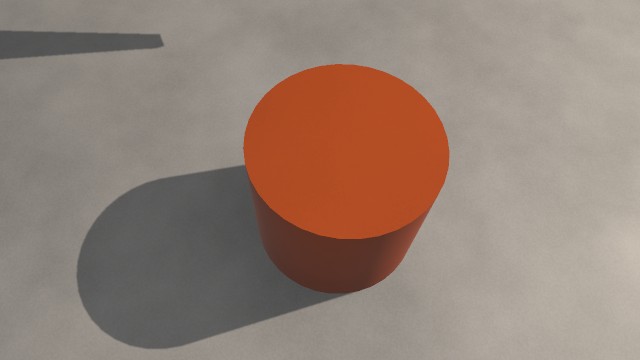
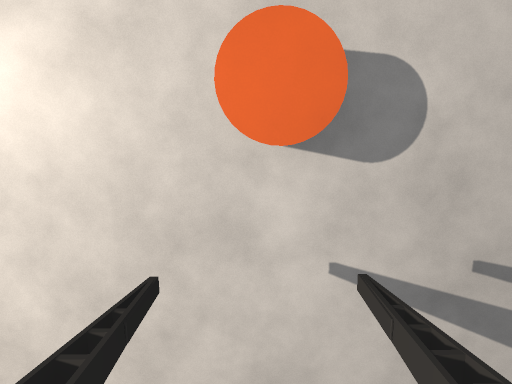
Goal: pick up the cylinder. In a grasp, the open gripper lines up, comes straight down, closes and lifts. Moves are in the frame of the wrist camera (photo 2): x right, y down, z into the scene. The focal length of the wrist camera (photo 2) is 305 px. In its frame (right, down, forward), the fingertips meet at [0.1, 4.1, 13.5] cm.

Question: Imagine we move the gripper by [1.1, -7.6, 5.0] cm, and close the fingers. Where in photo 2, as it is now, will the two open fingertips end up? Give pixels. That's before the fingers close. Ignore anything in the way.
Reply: [203, 135] and [348, 133]

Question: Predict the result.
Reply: It slips out as the fingers close.

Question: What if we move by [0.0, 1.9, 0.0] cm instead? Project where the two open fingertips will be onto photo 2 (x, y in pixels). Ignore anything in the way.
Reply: [159, 327] and [357, 325]

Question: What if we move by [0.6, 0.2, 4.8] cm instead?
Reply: [193, 263] and [340, 262]

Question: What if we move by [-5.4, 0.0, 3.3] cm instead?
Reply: [80, 266] and [239, 264]

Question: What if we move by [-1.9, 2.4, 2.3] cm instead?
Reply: [137, 316] and [306, 314]

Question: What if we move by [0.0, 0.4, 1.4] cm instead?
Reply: [168, 284] and [347, 281]
